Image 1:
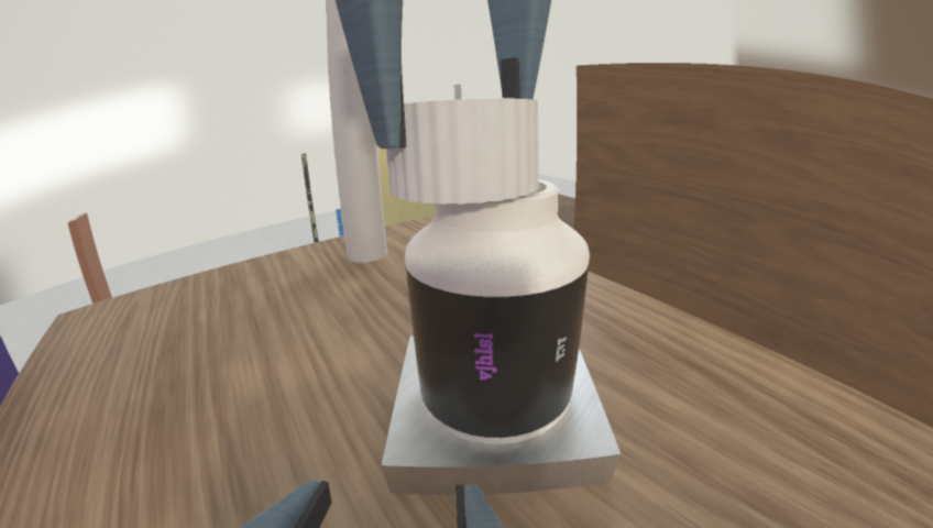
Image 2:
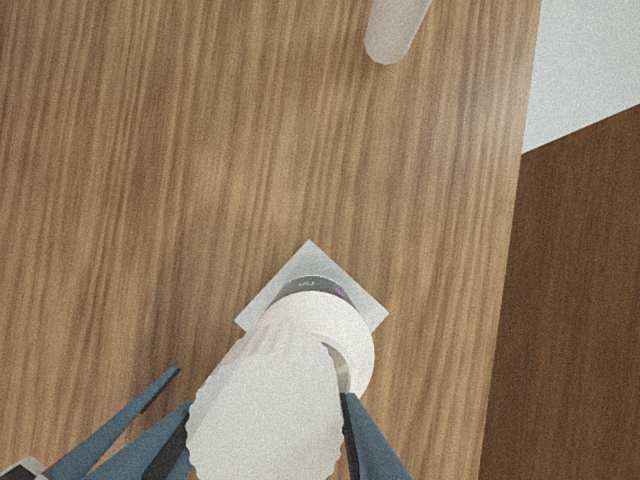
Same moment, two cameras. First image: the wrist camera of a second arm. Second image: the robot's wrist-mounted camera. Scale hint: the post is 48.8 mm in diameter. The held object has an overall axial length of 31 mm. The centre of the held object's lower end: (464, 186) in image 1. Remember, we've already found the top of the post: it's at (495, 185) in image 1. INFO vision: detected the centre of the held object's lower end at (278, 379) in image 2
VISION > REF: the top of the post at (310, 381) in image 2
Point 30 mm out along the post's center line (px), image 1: (493, 109)
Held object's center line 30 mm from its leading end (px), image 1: (460, 105)
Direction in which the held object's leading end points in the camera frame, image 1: [0.04, 0.92, 0.38]
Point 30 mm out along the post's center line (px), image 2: (308, 429)
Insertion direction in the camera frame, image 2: [-0.02, 0.01, 1.00]
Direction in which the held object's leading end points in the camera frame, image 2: [-0.02, 0.01, 1.00]
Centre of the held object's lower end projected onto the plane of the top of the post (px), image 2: (279, 377)
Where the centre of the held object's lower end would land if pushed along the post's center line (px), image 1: (464, 191)

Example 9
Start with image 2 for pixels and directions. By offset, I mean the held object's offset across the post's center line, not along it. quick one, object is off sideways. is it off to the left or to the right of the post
to the left

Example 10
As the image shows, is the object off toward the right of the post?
No

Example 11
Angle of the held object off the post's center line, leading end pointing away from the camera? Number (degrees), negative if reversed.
0
